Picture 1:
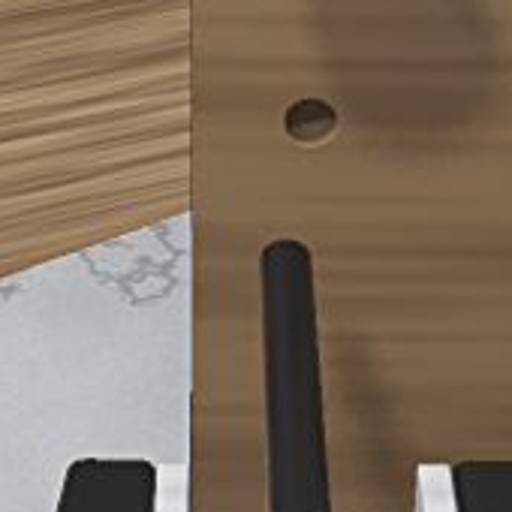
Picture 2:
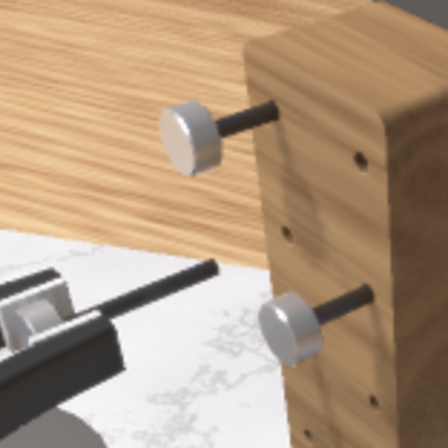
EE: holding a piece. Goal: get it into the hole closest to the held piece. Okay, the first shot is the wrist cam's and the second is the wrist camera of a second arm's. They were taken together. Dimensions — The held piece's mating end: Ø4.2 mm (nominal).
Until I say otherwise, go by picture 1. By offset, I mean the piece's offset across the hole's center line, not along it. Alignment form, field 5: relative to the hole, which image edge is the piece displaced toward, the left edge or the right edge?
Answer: Left edge

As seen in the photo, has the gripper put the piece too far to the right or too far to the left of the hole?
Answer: It has put it too far to the left.

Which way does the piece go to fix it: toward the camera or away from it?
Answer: Toward the camera, 2.0 mm.

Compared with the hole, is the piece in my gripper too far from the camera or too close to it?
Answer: It's too far from the camera.

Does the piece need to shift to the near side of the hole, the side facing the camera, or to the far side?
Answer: near
